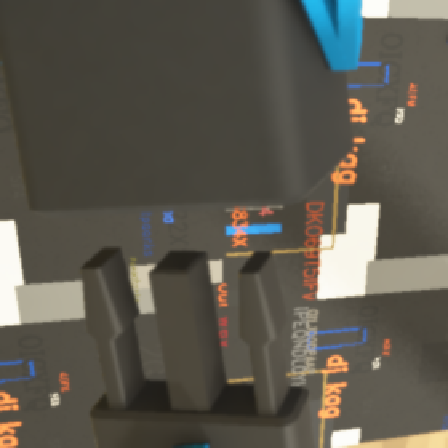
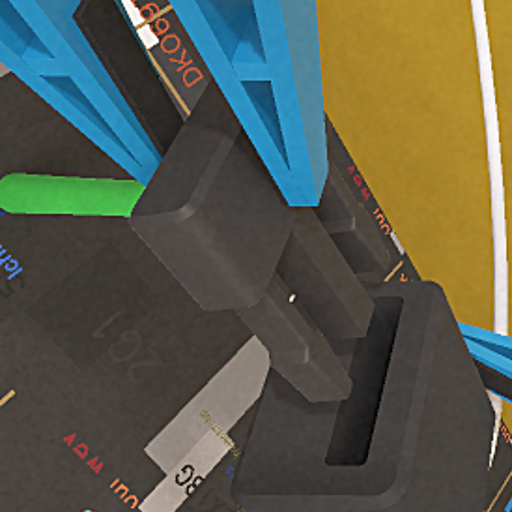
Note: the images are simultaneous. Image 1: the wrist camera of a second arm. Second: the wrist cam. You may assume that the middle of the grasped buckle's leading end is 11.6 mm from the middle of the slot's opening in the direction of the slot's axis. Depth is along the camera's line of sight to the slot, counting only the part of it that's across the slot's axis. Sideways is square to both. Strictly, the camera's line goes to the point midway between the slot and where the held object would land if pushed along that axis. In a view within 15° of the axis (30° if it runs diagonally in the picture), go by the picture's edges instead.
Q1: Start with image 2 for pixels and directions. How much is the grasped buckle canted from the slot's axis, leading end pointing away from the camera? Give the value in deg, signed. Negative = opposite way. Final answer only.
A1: -8
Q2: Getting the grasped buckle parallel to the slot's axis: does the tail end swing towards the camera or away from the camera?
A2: towards
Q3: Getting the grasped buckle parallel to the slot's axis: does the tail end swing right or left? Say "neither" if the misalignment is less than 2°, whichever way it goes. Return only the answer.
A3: right
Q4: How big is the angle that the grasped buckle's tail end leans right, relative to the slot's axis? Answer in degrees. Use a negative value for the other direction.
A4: -3
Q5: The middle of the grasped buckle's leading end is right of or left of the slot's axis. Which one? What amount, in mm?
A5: 2 mm right
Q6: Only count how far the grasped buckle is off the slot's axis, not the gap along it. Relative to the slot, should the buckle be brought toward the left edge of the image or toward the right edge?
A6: It should be brought toward the left edge.
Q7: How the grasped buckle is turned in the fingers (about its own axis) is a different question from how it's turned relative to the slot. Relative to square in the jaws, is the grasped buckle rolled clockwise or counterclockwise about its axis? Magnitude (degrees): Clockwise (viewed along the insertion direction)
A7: 1° clockwise
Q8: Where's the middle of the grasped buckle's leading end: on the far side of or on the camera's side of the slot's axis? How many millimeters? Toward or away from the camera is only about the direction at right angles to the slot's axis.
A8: 2 mm to the far side
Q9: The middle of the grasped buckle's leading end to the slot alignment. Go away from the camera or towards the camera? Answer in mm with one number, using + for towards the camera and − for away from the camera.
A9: 2
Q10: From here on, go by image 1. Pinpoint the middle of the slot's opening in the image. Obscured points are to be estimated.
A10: (188, 192)
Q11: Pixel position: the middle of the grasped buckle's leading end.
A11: (178, 259)
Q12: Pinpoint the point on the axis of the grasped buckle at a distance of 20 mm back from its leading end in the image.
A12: (194, 359)
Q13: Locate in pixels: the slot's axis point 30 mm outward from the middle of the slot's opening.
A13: (213, 357)
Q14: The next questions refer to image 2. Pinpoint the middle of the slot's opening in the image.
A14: (366, 375)
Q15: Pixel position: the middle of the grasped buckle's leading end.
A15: (352, 324)
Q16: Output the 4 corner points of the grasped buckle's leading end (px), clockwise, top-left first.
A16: (356, 259), (391, 255), (348, 399), (308, 402)
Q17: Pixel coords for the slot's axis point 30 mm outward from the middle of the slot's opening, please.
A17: (307, 278)
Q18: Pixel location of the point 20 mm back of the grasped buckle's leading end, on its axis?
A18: (299, 248)
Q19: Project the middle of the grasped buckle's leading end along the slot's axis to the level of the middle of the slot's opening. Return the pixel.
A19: (373, 358)
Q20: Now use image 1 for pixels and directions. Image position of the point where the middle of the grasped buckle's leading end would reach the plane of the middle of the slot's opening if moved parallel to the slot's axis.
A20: (167, 194)
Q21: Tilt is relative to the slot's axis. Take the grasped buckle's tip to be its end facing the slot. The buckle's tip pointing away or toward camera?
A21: toward
